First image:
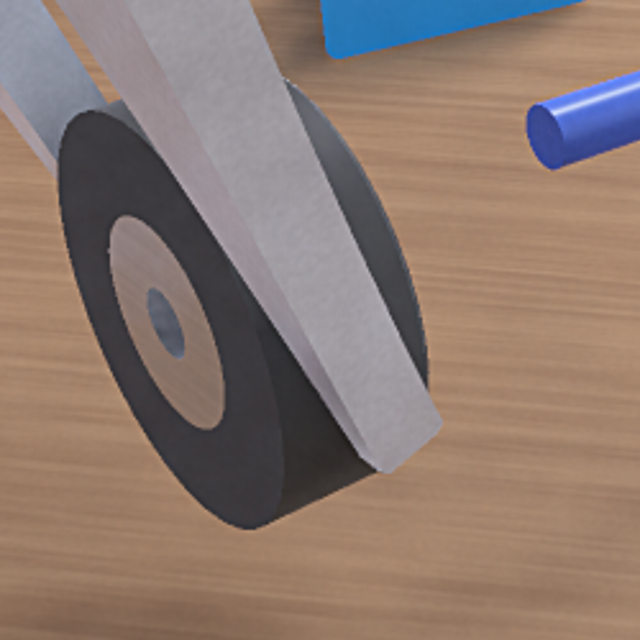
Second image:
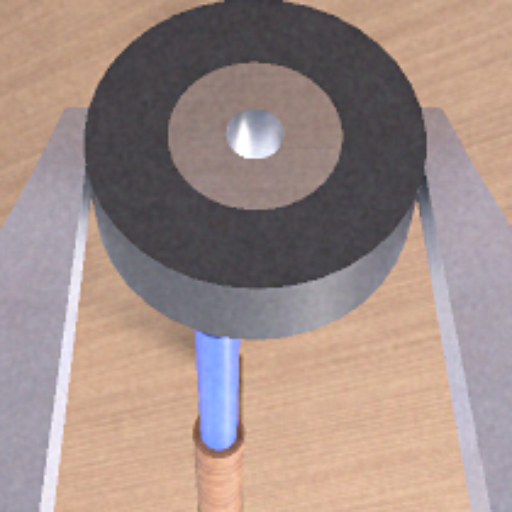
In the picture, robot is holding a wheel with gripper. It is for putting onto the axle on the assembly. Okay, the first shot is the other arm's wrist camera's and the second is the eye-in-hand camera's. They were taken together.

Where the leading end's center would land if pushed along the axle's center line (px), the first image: [522, 190]
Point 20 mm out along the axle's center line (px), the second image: [216, 263]
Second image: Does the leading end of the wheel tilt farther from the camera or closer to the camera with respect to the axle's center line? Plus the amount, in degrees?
Closer, 3°
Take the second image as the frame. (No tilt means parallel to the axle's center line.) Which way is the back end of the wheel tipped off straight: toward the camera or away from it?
The back end is tipped away from the camera.
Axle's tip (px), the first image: [545, 137]
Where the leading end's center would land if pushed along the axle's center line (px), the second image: [249, 268]
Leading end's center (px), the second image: [253, 196]
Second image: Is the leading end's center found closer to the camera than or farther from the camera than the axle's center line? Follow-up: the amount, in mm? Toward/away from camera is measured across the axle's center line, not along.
Farther, 8.0 mm
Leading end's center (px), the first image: [313, 263]
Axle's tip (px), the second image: [217, 316]
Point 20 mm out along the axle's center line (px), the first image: [375, 194]
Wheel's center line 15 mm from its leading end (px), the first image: [174, 319]
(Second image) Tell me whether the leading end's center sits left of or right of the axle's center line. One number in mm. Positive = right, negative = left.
4.9
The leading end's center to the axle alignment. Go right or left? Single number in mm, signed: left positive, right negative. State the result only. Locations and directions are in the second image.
4.9
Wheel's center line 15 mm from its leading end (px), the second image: [254, 137]
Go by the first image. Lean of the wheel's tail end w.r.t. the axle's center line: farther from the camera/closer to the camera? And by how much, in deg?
Farther, 1°
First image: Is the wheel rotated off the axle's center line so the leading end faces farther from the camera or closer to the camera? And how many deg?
Closer, 1°
